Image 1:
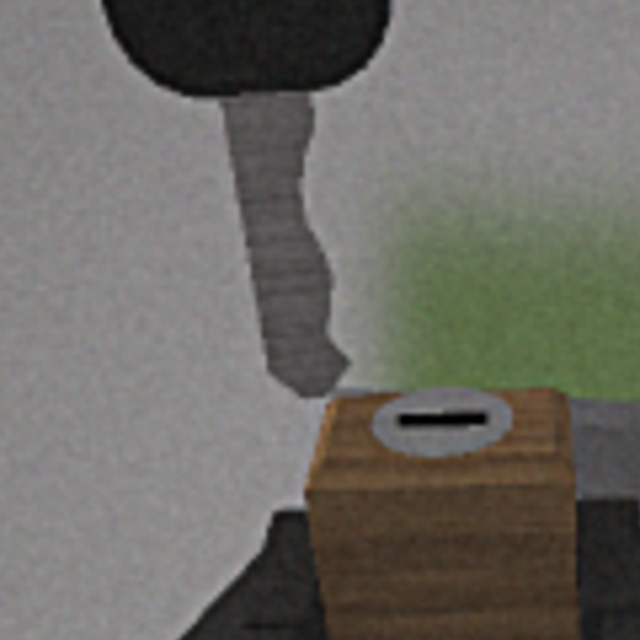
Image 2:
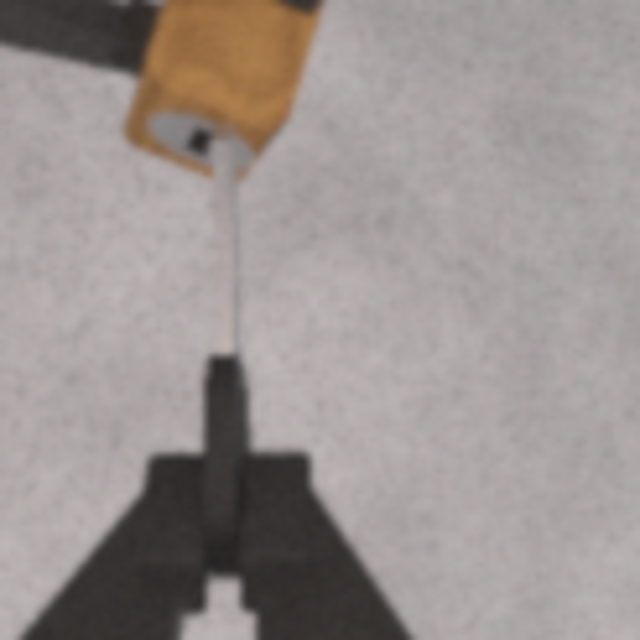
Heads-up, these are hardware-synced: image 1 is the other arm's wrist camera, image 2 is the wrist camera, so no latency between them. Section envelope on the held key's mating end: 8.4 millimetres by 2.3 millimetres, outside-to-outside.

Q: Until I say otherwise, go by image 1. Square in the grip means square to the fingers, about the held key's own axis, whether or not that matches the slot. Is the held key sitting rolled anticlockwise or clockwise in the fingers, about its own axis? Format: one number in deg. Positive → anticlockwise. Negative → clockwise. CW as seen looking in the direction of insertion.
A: 1
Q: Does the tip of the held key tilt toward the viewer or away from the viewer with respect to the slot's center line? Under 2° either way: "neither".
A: toward
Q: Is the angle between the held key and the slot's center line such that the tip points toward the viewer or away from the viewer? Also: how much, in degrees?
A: 18° toward
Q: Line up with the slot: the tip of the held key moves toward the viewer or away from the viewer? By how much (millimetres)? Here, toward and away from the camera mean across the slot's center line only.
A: 3 mm toward
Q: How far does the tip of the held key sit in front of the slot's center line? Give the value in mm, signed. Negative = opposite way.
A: -3
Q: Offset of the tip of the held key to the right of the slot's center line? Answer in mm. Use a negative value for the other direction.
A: -12
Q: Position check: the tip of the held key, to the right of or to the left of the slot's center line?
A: left
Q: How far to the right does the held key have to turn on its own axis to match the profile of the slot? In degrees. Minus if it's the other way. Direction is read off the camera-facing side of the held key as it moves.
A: -18
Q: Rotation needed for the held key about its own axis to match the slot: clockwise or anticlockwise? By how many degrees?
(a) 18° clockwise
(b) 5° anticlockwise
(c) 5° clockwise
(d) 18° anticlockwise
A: a
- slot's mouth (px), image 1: [442, 420]
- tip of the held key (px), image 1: [314, 396]
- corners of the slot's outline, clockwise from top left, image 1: [398, 414], [488, 411], [487, 426], [396, 429]
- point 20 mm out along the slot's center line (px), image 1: [425, 224]
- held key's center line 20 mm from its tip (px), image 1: [280, 186]
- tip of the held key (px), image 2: [224, 130]
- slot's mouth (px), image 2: [200, 141]
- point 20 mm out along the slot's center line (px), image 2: [155, 286]
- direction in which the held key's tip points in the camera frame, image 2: [-0.02, -1.00, 0.05]
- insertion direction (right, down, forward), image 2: [0.28, -0.96, 0.08]
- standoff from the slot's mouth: 3 mm
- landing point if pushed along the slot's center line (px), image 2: [230, 110]
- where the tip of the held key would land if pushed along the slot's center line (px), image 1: [318, 418]
